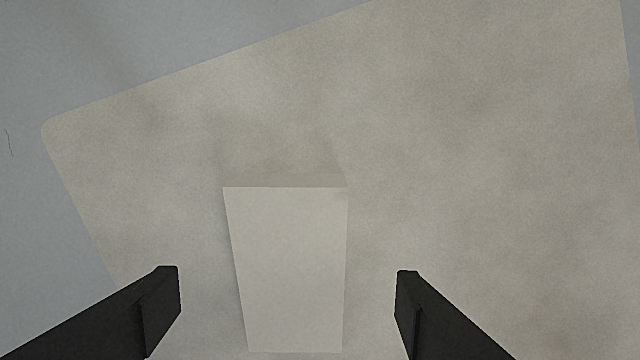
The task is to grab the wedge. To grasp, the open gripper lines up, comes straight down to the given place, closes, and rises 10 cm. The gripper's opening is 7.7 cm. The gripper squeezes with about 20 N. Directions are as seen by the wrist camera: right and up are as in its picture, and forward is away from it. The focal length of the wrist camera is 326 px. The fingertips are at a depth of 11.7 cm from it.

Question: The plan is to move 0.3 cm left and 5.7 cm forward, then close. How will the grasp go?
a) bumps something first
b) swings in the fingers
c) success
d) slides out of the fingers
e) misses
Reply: c
